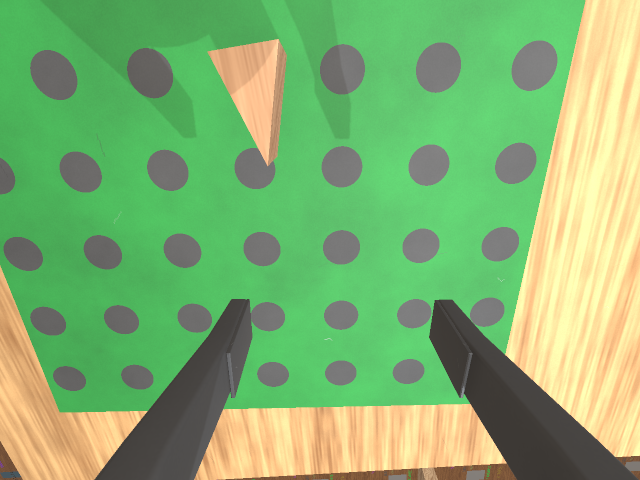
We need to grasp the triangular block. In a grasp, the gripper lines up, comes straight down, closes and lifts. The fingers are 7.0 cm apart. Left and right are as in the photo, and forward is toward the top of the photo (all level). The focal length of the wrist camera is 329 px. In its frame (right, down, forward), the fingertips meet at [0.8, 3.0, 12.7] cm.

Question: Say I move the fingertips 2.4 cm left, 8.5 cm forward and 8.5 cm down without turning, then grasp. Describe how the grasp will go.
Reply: It's held firmly, and lifts cleanly.

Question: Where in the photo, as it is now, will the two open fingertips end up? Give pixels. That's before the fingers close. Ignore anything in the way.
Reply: [223, 91] and [353, 92]
